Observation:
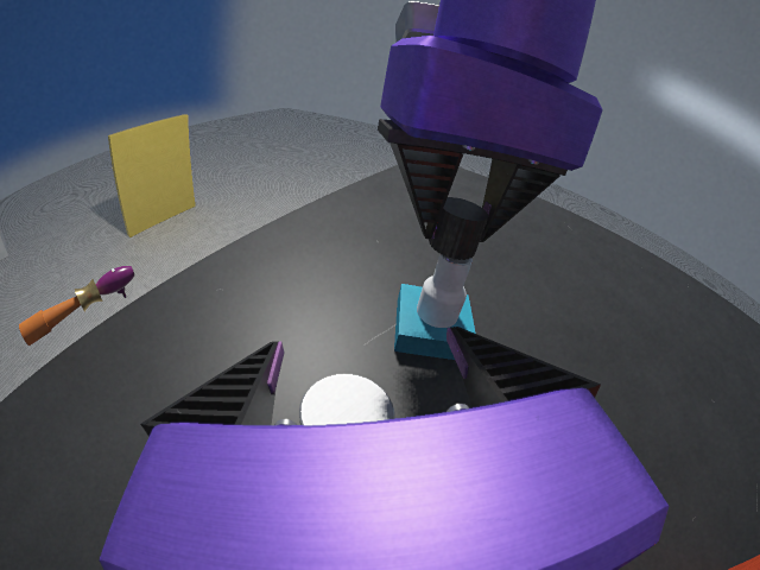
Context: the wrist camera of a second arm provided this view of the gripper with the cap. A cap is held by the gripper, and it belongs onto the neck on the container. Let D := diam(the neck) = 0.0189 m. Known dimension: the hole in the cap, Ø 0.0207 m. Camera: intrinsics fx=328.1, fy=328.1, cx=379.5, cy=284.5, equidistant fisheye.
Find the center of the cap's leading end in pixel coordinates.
(452, 245)
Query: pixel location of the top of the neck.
(456, 255)
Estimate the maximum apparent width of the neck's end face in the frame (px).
33
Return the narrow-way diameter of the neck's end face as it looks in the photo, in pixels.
16
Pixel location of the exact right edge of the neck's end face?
(472, 261)
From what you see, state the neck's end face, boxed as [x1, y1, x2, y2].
[440, 246, 472, 265]
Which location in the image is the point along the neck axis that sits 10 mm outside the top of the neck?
(461, 240)
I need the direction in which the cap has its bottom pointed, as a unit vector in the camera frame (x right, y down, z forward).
[-0.16, 0.77, 0.62]
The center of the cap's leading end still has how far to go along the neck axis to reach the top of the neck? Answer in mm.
6 mm
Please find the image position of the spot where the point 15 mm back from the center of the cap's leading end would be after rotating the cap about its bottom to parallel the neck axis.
(459, 221)
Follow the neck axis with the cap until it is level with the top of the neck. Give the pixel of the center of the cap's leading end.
(449, 255)
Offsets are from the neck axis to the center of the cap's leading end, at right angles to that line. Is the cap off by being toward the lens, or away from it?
Toward the lens, 3 mm.
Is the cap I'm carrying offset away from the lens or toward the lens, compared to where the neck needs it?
It's offset toward the lens.
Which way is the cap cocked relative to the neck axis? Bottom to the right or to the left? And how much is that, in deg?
1° left
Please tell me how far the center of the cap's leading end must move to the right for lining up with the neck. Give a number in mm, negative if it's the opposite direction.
4
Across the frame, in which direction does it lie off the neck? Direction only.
left
